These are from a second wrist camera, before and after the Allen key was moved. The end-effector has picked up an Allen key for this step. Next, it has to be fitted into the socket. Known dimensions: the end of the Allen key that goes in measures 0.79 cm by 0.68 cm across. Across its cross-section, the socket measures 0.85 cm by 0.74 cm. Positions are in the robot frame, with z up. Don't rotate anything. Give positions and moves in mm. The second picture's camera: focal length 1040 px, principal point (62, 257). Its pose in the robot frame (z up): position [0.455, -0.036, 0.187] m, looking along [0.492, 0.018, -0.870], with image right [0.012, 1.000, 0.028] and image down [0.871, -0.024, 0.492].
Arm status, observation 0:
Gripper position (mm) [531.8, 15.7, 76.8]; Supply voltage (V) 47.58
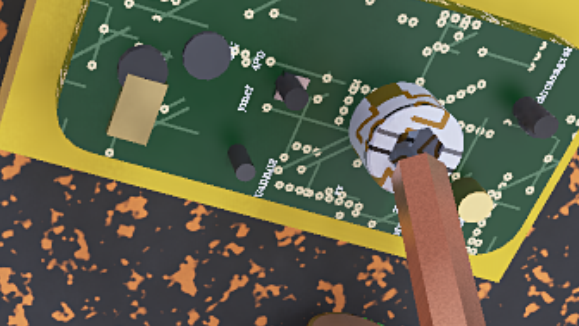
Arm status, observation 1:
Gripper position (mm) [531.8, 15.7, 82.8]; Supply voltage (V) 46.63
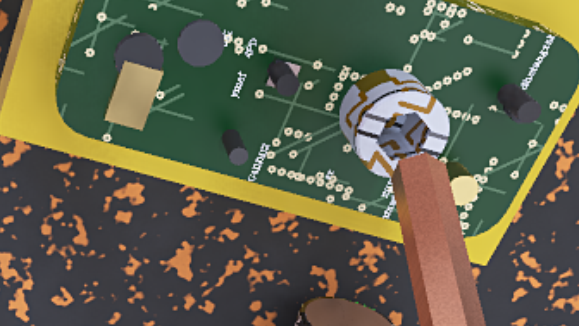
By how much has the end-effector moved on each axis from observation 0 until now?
[0.0, 0.0, 6.0]
